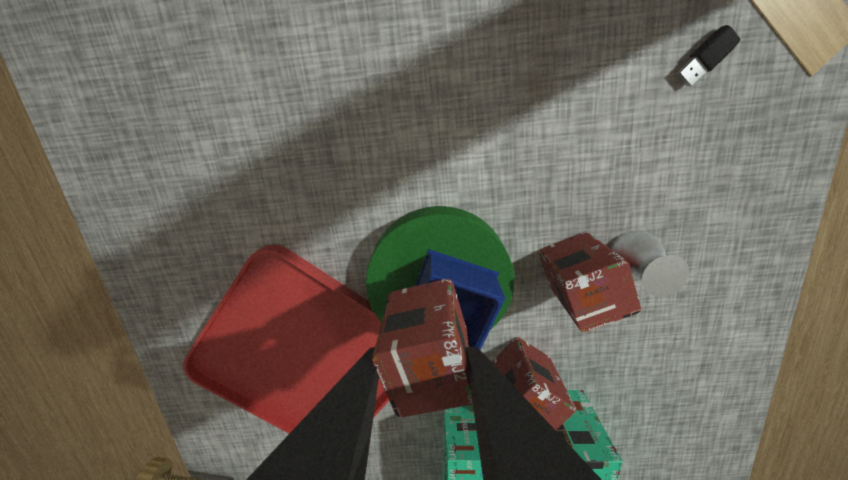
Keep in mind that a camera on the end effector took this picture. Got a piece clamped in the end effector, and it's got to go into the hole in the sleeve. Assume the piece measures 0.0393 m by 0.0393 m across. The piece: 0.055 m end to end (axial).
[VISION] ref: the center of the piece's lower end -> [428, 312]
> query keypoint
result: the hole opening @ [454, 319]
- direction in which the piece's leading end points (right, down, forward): [0.04, -0.37, 0.93]
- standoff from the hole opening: 4.0 mm
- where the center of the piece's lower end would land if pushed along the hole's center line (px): [428, 309]
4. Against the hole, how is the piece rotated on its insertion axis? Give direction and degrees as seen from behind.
Anticlockwise 36°
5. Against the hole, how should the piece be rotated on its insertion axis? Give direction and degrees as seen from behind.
Clockwise 36°
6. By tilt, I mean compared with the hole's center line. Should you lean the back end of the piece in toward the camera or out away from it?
toward
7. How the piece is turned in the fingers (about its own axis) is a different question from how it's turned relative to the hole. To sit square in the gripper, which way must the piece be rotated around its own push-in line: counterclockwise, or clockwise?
It must be rotated clockwise, by 16 degrees.
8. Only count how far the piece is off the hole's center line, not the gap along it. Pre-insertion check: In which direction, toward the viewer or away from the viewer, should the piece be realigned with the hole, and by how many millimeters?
Away from the viewer, 8.2 mm
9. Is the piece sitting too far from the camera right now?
No
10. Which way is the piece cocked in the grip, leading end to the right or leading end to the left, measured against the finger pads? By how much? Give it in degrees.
2 degrees right
